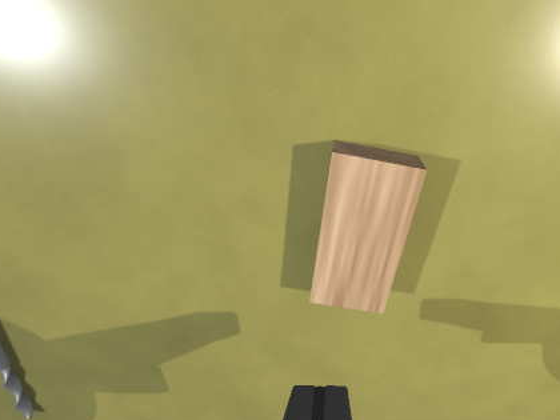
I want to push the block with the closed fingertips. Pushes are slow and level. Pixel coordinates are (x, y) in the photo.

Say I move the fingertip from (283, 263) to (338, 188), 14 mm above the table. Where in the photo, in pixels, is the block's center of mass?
(360, 233)

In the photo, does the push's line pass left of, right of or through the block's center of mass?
Left of it

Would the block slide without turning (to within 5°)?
No.
